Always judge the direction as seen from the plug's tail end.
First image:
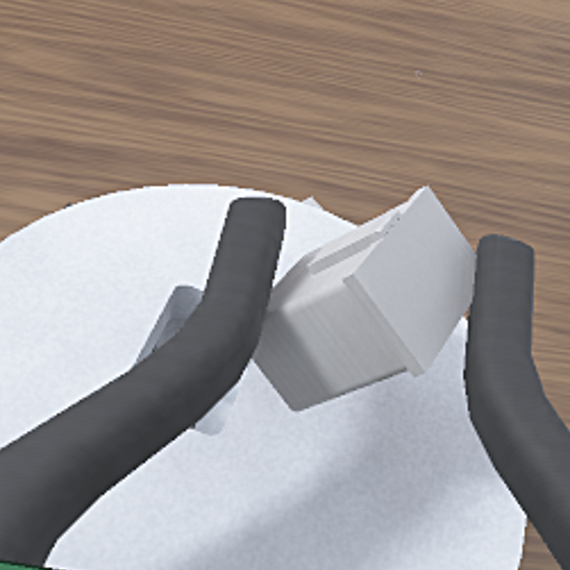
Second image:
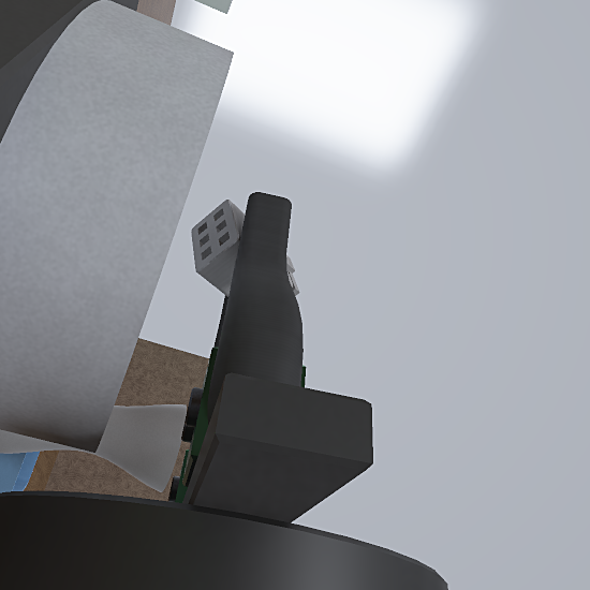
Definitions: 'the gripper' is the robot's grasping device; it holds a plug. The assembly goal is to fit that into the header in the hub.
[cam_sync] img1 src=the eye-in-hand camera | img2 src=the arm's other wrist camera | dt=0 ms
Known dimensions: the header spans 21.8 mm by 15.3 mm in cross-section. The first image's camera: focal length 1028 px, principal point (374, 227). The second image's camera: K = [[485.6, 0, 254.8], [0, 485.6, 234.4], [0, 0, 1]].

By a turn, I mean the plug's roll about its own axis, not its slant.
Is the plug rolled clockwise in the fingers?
Yes

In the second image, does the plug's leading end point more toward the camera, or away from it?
Toward

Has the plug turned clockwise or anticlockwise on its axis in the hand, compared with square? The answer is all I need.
Clockwise
